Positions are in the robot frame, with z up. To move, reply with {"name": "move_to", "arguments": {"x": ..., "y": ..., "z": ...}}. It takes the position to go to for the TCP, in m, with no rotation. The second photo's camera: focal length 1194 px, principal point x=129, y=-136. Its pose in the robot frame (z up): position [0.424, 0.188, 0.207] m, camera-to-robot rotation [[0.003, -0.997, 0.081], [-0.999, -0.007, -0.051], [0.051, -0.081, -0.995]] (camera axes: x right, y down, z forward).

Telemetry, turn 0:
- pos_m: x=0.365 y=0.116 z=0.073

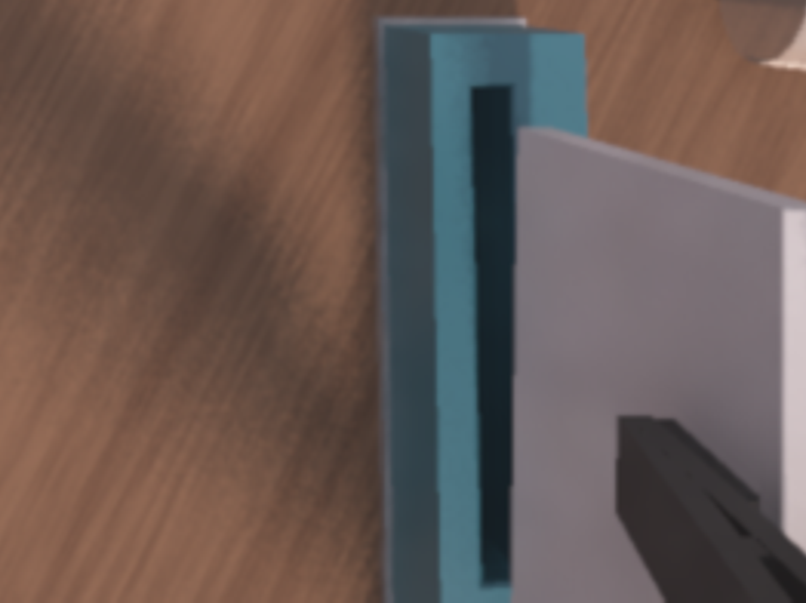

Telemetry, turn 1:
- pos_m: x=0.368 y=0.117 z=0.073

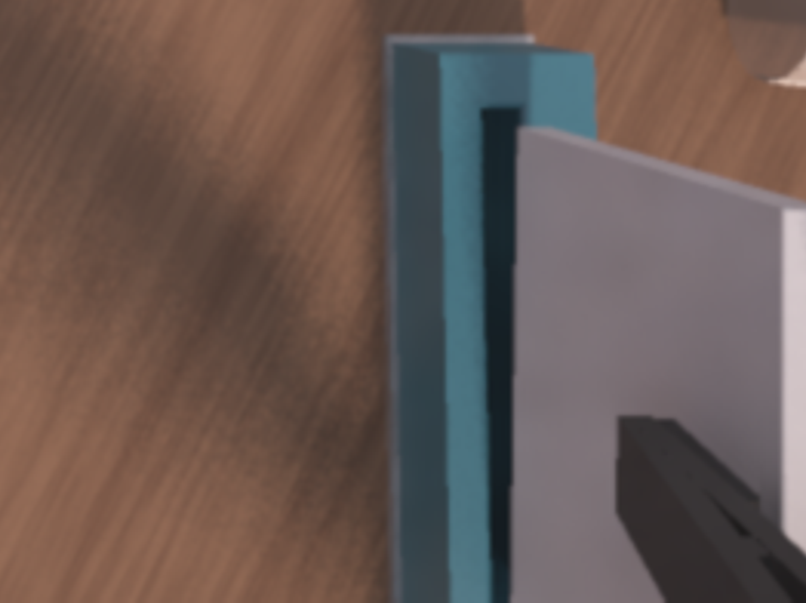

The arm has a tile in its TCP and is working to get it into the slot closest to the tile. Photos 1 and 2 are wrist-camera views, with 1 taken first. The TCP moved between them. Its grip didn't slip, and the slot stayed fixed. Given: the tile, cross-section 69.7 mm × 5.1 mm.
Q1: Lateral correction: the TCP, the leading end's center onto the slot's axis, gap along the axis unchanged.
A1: {"name": "move_to", "arguments": {"x": 0.370, "y": 0.118, "z": 0.073}}

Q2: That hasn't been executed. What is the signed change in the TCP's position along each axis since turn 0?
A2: x=0.003 y=0.001 z=0.000

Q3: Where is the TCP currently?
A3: x=0.368 y=0.117 z=0.073

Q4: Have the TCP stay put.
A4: {"name": "move_to", "arguments": {"x": 0.368, "y": 0.117, "z": 0.073}}
